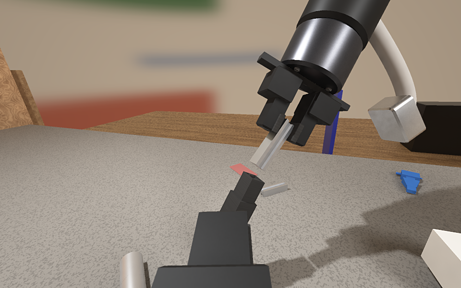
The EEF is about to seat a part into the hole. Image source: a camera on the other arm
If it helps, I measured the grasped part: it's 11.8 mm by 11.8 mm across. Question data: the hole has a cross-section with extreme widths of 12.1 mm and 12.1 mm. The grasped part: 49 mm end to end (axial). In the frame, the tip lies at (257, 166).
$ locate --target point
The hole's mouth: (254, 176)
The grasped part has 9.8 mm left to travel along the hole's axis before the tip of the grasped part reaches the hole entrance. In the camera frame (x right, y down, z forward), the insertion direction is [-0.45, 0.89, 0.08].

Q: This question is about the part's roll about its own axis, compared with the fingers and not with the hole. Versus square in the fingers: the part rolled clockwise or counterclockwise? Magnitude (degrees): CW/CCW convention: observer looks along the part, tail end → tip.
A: Unclear from this view: probably between 16 deg clockwise and 19 deg counterclockwise. I'd look again from closer, or from another side.

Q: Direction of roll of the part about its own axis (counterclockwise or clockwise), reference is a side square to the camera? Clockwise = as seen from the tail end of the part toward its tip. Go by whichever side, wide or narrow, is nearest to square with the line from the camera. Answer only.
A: Counterclockwise

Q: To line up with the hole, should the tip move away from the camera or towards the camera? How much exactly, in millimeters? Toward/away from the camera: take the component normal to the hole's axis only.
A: Unclear from this view: probably between 12.0 mm towards and 7.0 mm away. I'd look again from closer, or from another side.

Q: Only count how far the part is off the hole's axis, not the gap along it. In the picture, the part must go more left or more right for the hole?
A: More right

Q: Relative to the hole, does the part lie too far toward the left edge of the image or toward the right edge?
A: It lies too far toward the left edge.

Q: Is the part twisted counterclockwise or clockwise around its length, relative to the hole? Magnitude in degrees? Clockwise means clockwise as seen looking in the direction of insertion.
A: Can't tell exactly from this view: probably between 13 deg clockwise and 22 deg counterclockwise. I'd look again from closer, or from another side.

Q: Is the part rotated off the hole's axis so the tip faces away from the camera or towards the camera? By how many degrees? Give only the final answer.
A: 12 deg towards

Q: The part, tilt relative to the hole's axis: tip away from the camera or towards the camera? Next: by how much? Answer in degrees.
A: 12 deg towards

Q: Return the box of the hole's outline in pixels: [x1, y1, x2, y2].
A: [246, 172, 261, 181]

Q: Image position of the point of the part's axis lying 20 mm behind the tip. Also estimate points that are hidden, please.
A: (269, 147)

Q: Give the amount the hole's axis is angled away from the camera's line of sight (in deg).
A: 79

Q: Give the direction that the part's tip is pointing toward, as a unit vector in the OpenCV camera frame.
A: [-0.58, 0.81, -0.11]

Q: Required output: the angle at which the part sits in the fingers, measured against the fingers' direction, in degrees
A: 14

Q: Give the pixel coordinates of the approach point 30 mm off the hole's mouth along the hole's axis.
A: (269, 146)

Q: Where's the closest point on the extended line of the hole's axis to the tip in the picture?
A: (259, 167)

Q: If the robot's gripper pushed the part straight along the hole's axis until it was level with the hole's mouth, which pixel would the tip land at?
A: (252, 175)
